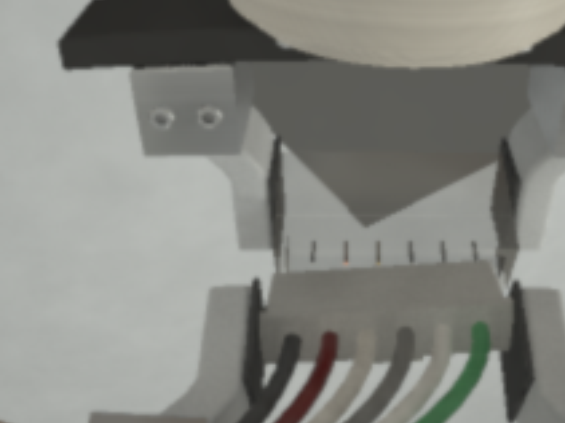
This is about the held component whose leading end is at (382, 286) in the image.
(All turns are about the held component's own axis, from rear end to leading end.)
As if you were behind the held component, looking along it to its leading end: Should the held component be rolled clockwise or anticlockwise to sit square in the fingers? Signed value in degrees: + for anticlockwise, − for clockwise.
-4.5
